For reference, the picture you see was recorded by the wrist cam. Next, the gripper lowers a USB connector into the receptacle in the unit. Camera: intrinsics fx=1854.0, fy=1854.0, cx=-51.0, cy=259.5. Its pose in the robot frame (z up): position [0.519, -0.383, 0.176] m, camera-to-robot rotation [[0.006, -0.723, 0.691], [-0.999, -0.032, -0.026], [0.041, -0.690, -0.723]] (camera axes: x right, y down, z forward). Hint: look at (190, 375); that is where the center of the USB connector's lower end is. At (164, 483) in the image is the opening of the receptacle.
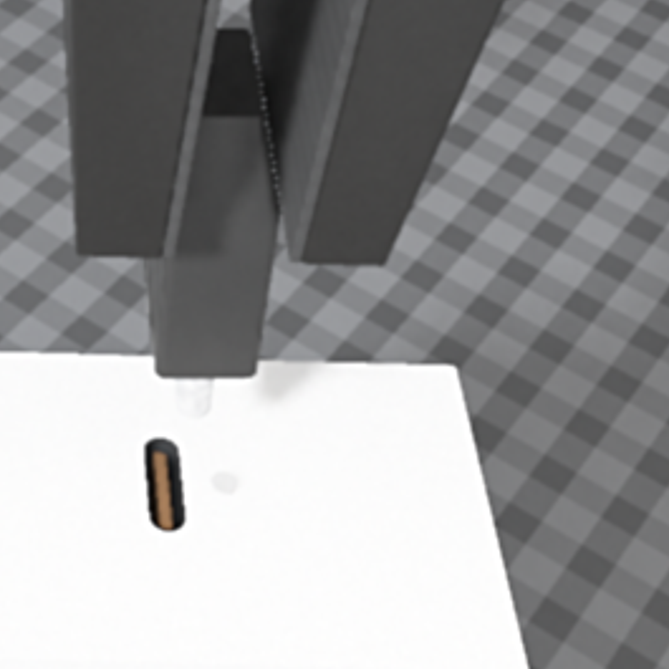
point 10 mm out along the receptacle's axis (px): (182, 394)
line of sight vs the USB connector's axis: 40°
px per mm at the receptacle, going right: 14.1
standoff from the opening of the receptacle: 6.9 mm
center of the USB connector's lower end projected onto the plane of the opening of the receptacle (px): (177, 436)
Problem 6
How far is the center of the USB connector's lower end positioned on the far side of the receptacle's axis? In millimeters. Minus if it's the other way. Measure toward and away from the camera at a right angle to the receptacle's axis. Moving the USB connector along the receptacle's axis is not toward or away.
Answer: 4.5
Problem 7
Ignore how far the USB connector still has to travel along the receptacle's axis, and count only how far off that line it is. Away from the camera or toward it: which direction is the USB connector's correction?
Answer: Toward the camera.
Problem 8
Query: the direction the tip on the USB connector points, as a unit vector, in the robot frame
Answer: [0.00, -0.07, -1.00]
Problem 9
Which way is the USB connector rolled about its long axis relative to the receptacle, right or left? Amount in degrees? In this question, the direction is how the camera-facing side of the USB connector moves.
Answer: 0°
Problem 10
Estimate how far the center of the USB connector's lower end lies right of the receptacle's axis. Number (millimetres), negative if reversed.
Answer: 0.2
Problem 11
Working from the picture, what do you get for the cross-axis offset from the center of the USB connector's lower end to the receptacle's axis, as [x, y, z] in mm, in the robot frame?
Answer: [-4.3, 1.3, 0.0]
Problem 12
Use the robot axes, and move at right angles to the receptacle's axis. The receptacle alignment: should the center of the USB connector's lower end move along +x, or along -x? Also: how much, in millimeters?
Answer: 4.3 mm -x
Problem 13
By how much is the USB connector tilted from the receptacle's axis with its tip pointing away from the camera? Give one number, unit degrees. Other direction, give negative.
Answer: 1
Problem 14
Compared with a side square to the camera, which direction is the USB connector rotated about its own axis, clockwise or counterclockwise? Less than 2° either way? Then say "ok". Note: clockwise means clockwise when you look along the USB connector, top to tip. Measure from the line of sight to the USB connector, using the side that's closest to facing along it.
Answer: counterclockwise
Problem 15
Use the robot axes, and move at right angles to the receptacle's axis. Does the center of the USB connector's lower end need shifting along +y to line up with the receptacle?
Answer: yes
